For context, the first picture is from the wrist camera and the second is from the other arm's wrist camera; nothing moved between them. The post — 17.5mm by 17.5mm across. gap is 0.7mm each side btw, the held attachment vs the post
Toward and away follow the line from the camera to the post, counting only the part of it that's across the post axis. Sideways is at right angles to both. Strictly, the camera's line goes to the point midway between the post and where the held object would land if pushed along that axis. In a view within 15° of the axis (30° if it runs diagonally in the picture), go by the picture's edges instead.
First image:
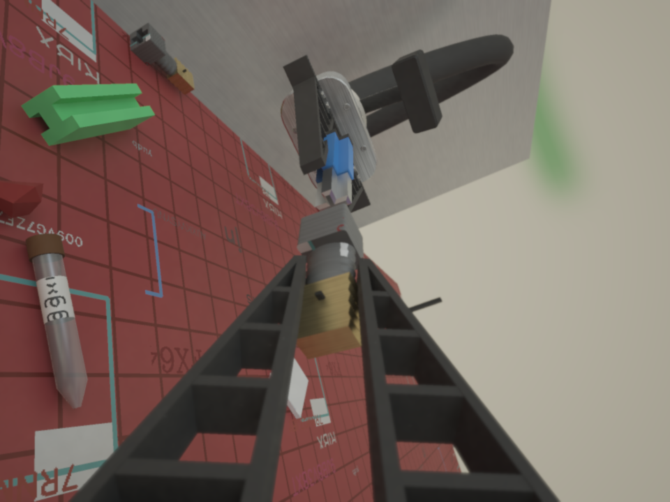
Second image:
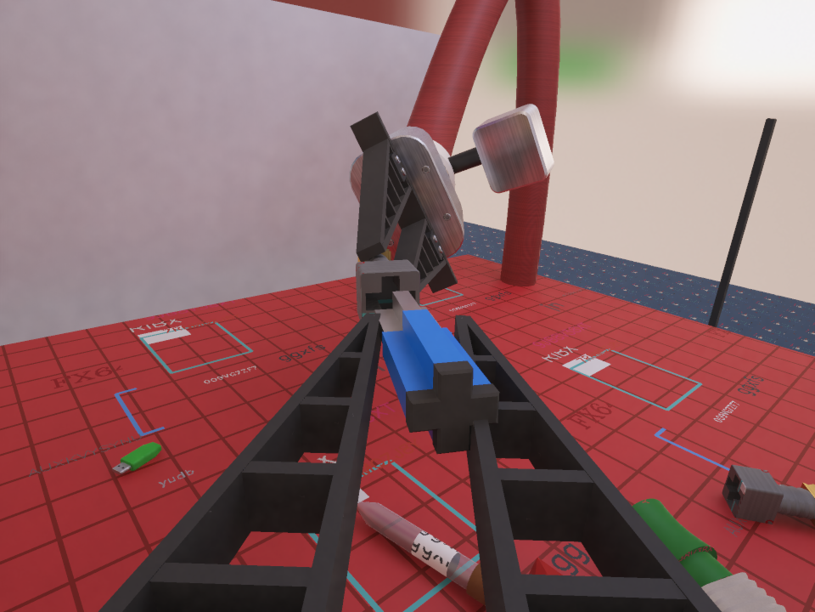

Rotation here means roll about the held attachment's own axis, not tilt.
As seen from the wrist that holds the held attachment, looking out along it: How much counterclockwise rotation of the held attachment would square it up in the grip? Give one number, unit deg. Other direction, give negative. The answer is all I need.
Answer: -26
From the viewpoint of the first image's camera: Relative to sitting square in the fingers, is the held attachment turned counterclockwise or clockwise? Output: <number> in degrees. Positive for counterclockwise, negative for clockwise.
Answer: +26
